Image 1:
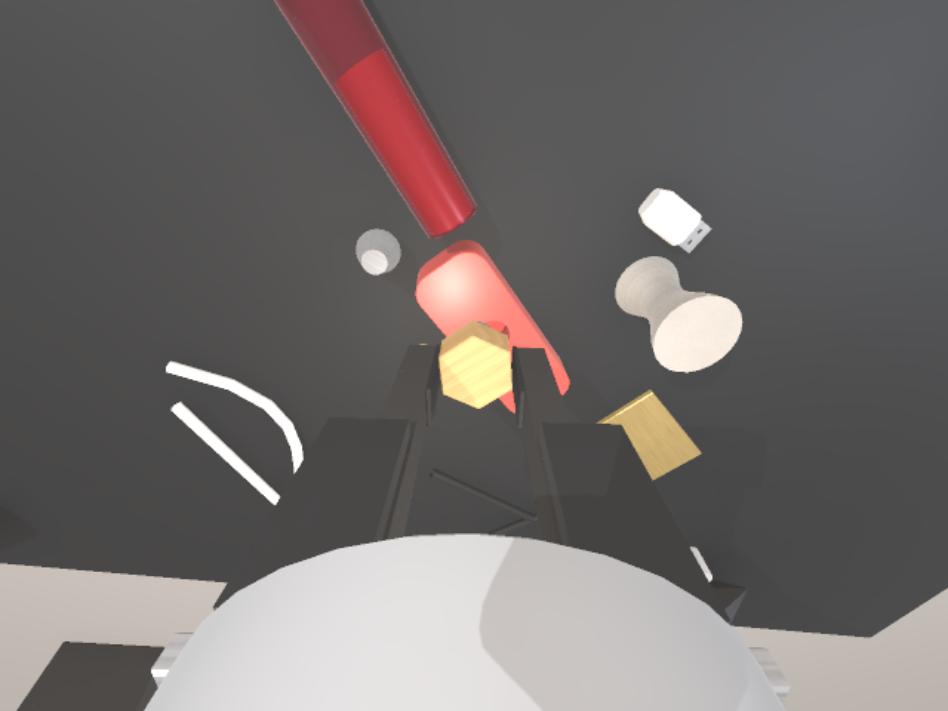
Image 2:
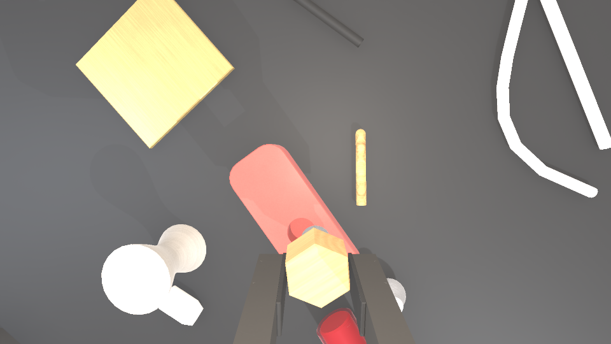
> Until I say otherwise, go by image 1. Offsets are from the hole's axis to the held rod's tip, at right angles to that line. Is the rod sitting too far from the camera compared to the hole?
No

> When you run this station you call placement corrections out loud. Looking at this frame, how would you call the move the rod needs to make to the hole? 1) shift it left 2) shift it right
2

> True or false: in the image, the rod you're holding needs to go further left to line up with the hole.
False

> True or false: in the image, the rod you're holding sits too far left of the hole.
True

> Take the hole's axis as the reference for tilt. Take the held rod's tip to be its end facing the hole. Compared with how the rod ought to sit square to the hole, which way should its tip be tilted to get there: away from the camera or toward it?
Toward it

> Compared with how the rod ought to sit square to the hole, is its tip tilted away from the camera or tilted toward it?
Away from the camera

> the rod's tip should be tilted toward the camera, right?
yes

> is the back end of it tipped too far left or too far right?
left

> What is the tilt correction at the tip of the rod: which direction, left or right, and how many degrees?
Left, 3°
